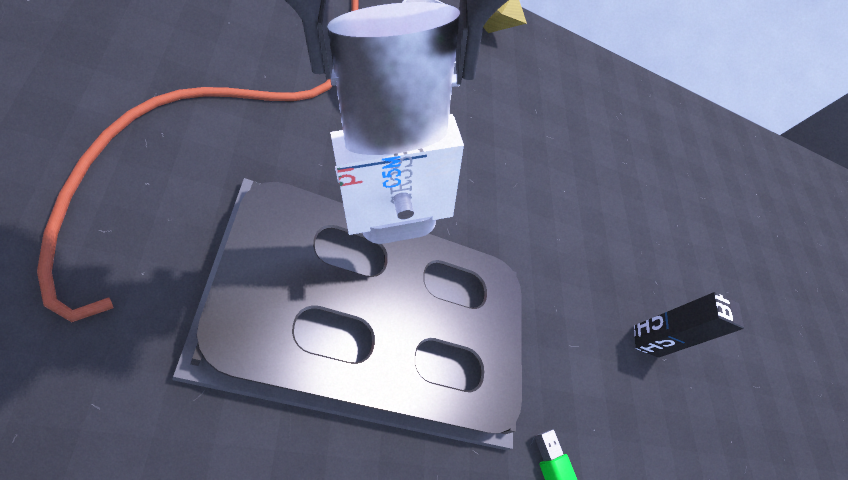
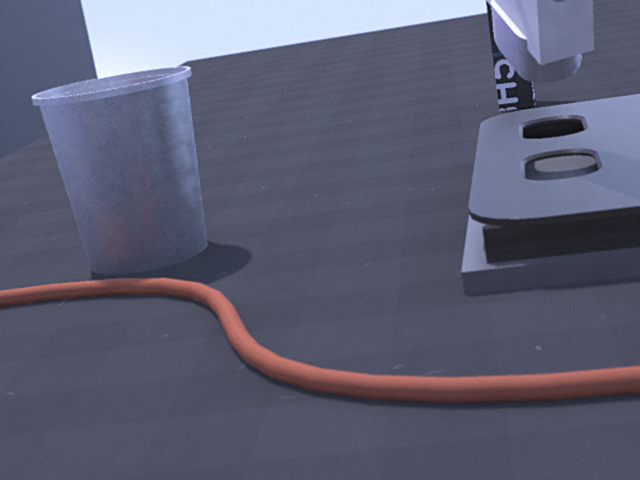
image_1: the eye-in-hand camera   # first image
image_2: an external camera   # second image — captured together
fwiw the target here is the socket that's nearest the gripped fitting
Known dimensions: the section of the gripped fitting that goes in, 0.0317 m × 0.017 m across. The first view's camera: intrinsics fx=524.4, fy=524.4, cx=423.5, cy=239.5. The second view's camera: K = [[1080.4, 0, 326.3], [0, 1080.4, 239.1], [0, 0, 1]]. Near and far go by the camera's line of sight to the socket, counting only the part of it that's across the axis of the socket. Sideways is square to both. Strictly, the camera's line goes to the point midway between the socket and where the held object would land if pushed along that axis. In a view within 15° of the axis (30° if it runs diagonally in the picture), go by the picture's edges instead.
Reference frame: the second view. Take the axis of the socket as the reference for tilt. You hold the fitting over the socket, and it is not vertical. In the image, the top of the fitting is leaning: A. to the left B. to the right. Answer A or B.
B
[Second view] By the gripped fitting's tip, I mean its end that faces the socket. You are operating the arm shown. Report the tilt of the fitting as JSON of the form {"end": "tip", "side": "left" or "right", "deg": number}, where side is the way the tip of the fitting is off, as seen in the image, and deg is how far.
{"end": "tip", "side": "left", "deg": 3}
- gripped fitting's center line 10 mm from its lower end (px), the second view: [535, 21]
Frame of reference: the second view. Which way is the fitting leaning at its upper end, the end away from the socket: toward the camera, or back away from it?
Toward the camera
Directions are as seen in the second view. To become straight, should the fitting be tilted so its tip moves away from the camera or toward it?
It should be tilted so its tip moves toward the camera.
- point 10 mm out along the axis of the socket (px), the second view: [556, 127]
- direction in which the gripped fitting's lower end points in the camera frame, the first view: [-0.03, 0.50, 0.87]
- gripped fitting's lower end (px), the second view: [537, 54]
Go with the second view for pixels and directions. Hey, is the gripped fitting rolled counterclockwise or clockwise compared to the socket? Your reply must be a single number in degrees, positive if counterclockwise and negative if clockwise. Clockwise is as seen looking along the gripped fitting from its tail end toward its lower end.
+19
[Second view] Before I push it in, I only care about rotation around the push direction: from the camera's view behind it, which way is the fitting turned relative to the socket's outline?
Counterclockwise
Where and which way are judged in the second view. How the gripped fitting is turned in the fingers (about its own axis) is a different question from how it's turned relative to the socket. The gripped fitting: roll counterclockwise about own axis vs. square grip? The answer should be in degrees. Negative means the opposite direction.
+14
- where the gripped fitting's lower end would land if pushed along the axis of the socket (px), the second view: [548, 156]
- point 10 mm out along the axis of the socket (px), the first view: [359, 241]
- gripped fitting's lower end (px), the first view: [398, 224]
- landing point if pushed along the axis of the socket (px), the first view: [373, 252]
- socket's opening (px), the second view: [560, 163]
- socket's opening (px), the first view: [351, 250]
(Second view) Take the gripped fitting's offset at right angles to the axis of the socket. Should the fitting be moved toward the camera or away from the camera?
toward the camera
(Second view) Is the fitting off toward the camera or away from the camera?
away from the camera
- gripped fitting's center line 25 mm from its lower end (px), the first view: [397, 189]
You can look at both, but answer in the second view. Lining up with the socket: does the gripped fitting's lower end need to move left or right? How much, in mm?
2.8 mm right
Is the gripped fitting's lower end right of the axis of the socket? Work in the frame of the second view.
no
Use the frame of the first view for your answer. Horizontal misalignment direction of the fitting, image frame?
right
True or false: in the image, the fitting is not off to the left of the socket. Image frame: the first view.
True
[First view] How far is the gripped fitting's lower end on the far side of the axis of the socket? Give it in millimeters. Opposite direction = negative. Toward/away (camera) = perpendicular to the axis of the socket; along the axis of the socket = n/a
+6.8
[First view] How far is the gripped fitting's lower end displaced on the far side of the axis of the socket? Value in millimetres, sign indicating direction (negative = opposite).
+6.8
